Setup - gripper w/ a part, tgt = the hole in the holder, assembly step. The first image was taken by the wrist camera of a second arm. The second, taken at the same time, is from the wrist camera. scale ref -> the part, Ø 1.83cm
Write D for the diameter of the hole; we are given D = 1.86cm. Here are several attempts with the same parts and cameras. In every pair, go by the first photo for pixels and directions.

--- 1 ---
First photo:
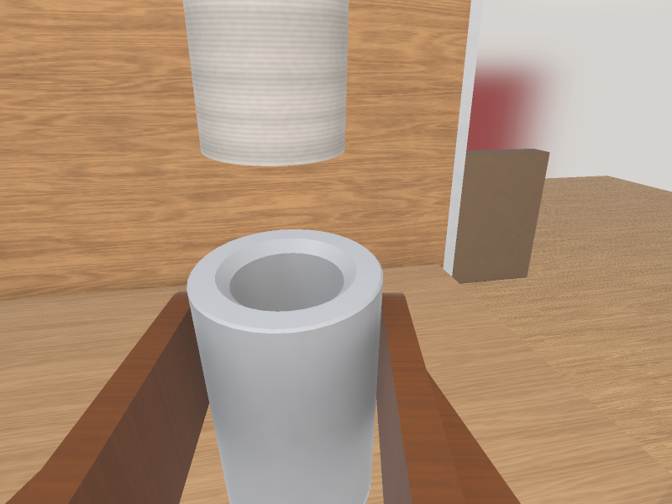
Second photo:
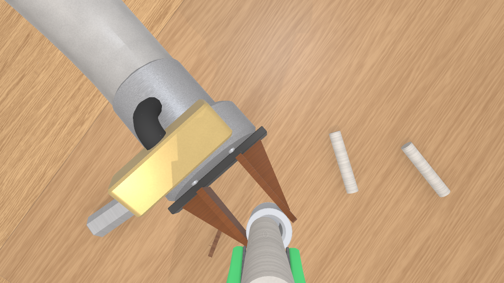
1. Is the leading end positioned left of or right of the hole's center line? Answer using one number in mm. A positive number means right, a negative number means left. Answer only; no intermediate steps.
-1

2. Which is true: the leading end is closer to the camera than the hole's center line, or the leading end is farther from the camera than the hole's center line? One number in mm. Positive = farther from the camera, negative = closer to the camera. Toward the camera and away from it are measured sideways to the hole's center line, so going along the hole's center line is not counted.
-4

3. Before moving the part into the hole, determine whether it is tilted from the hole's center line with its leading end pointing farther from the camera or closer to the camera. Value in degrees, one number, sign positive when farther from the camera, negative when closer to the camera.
-2.4

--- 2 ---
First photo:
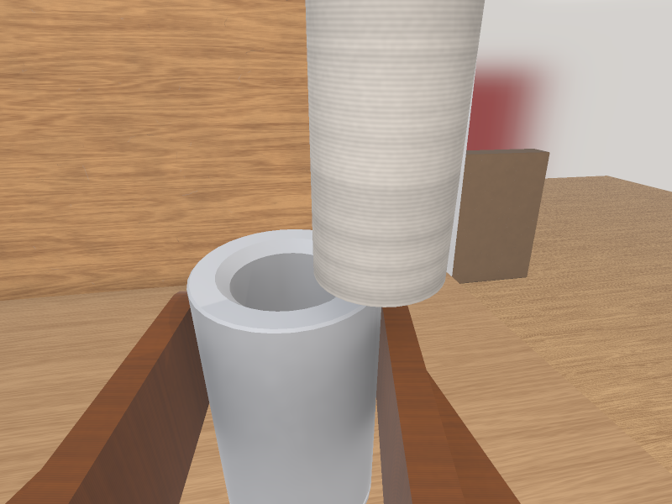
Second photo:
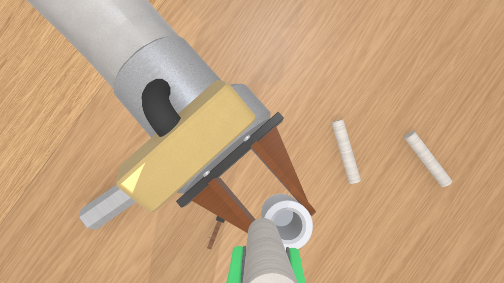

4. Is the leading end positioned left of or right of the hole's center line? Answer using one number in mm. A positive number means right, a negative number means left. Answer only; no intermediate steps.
14

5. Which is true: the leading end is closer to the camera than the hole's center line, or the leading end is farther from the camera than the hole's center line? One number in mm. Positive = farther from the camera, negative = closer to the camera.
-8

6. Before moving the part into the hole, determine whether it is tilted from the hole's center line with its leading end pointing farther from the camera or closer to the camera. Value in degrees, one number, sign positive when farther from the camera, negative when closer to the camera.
0.0

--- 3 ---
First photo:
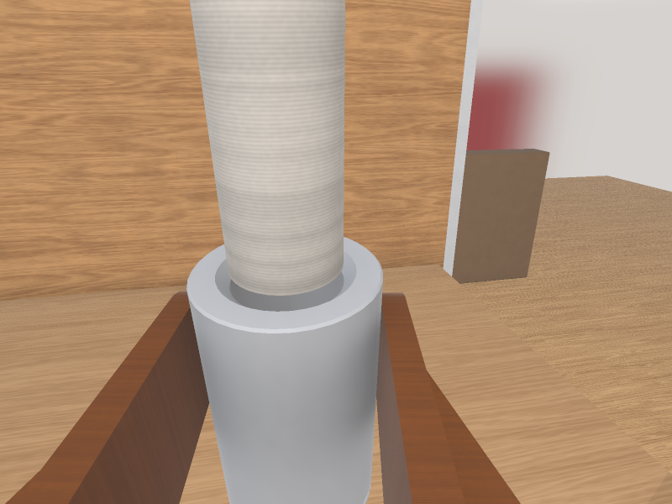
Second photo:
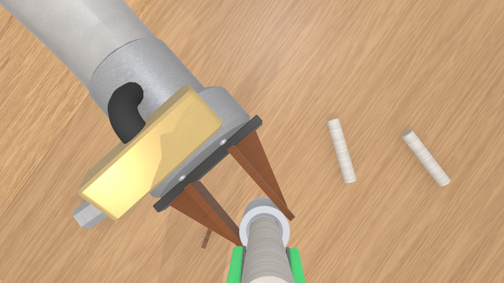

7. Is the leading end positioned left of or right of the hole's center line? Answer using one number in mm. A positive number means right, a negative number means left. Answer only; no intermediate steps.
0

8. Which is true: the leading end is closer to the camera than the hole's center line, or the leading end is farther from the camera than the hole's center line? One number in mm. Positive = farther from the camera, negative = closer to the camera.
0

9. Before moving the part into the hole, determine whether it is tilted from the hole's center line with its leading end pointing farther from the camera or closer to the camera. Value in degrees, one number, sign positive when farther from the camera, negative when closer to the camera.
0.0

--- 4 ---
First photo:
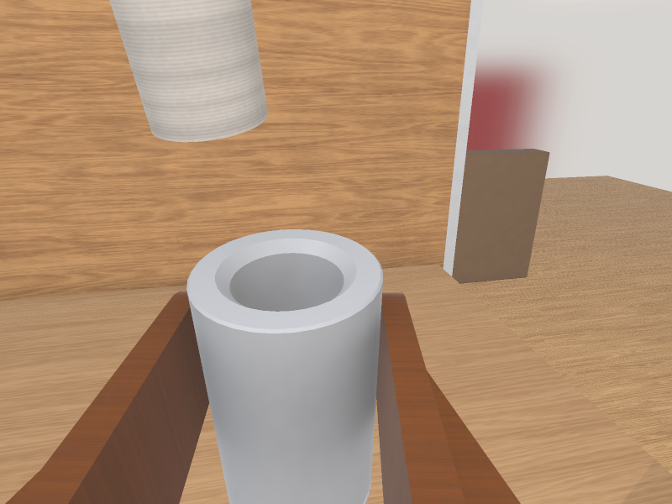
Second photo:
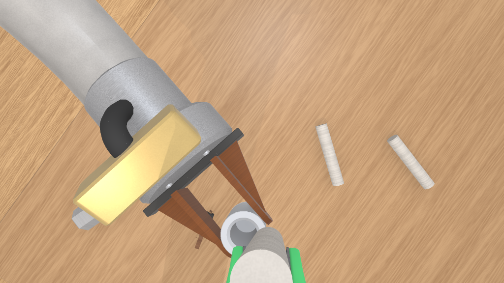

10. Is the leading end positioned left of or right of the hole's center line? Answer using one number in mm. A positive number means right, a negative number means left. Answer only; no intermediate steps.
-10

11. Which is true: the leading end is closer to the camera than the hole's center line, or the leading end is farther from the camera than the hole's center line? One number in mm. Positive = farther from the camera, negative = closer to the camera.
13

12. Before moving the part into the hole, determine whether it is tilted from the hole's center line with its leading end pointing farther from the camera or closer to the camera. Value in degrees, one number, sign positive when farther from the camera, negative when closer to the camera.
6.6
